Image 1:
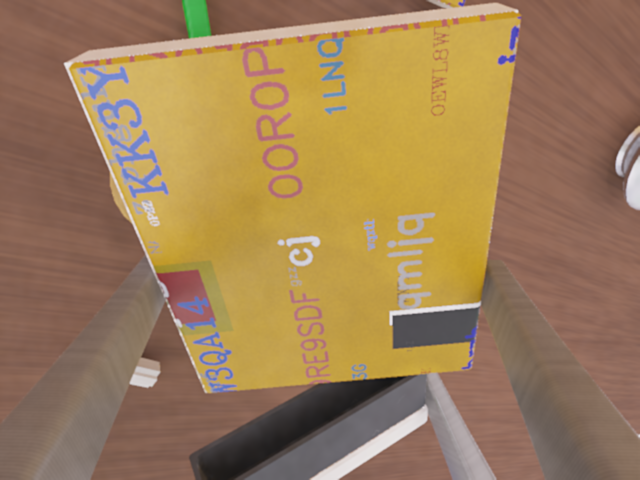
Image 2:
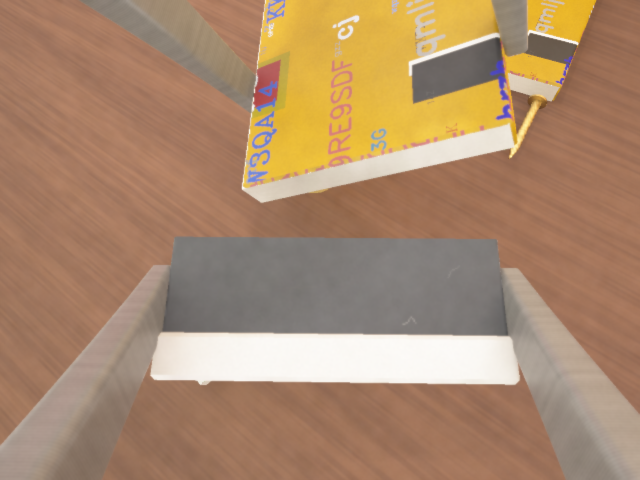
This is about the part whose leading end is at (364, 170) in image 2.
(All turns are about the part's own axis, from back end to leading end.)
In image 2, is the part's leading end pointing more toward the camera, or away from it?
toward
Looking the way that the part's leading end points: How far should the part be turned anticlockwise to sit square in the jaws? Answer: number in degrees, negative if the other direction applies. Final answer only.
-2.3
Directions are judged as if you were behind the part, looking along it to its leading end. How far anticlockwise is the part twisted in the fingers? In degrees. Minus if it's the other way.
2.3
